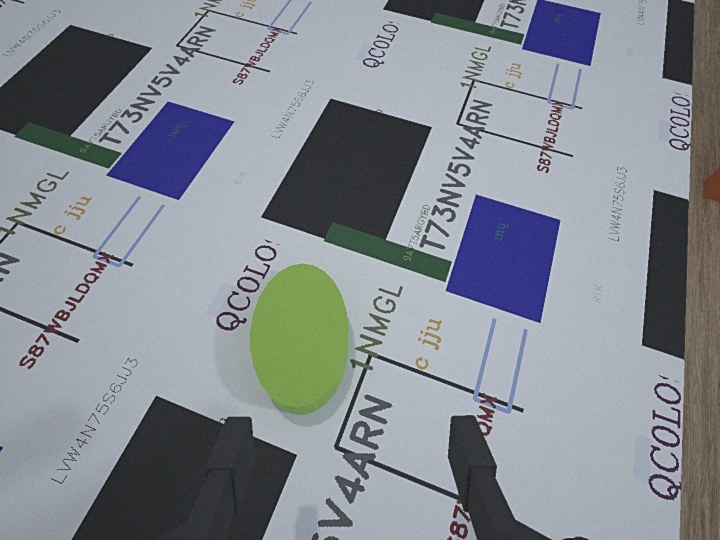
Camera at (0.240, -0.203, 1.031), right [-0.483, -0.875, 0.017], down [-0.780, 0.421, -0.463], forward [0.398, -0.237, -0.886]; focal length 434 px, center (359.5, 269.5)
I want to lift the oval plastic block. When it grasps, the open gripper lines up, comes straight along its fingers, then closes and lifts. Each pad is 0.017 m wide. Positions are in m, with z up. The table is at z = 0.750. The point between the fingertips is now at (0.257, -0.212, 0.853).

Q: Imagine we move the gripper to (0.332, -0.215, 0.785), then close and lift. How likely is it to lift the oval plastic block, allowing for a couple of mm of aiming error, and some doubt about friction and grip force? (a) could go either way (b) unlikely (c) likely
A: b
